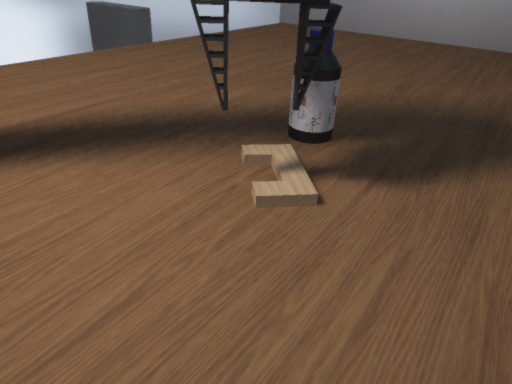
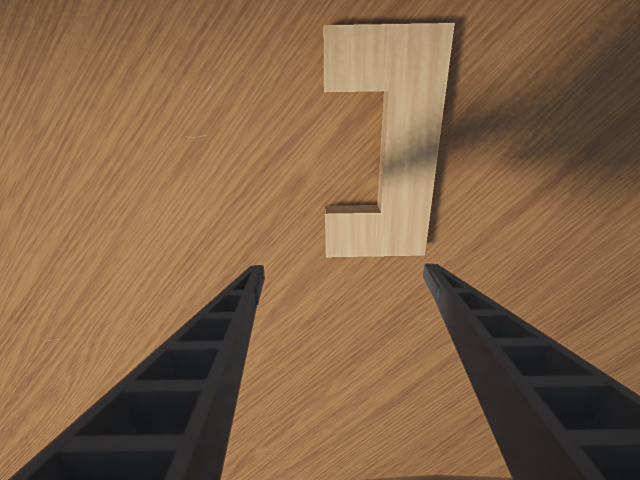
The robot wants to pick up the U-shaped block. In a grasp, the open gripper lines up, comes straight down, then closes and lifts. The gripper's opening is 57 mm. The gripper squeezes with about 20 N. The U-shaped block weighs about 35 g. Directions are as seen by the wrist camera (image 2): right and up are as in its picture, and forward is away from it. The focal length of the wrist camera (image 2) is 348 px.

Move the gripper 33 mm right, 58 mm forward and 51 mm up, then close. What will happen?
It's held firmly, and lifts cleanly.
